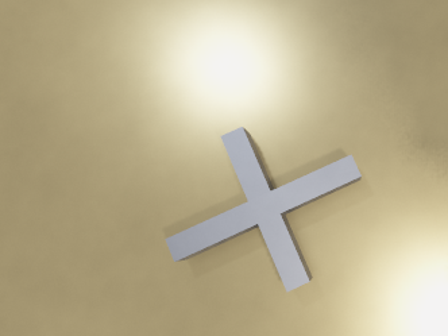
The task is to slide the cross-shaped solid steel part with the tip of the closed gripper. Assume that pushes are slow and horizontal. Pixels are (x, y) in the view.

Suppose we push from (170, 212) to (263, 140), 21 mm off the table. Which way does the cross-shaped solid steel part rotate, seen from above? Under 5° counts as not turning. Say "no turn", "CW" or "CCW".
CW
